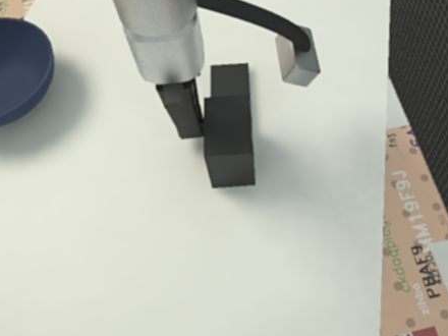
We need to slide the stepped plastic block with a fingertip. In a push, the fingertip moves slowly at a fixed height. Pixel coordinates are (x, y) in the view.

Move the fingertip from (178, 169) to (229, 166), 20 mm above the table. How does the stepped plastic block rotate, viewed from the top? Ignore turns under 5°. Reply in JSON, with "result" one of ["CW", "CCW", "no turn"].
{"result": "CCW"}
